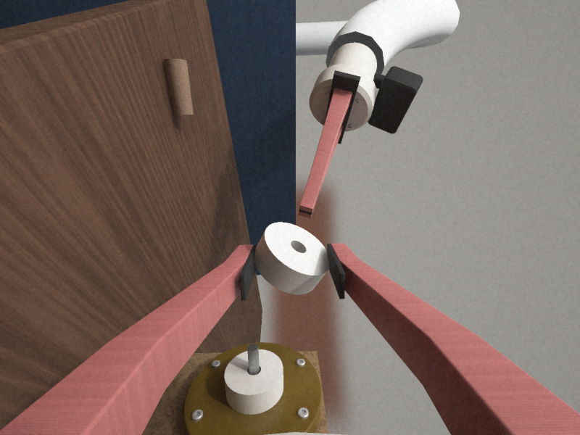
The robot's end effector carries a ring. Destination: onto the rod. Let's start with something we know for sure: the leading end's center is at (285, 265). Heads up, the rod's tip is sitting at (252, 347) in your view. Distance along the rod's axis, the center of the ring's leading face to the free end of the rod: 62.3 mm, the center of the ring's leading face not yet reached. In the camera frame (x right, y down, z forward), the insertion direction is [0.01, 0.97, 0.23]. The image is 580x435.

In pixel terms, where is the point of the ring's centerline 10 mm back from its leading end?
(294, 253)

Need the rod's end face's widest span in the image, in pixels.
11 px

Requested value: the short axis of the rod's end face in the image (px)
7 px

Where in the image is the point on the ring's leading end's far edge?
(287, 245)

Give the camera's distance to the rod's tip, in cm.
19.3 cm

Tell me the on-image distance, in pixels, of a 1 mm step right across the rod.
1.6

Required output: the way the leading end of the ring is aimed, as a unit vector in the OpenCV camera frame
[-0.46, 0.75, 0.47]

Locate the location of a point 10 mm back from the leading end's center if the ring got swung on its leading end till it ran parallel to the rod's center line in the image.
(285, 248)

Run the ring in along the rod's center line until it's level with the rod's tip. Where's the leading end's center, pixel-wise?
(288, 361)

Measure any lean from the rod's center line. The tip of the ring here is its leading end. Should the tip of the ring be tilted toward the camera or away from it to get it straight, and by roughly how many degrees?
Toward the camera, 22°

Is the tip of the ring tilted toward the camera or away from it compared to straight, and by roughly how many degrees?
Away from the camera, 22°

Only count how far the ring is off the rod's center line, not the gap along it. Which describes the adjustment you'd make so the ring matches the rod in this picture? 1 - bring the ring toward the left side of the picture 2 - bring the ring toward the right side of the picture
1

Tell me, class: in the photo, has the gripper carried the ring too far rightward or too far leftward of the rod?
It has carried it too far rightward.

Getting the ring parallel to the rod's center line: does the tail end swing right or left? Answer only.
Left

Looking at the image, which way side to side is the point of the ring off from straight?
Left

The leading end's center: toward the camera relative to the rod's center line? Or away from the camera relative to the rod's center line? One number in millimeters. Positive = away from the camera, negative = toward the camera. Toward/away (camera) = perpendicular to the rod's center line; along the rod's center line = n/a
-16

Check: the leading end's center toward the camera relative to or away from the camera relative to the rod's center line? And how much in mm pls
Toward, 16 mm
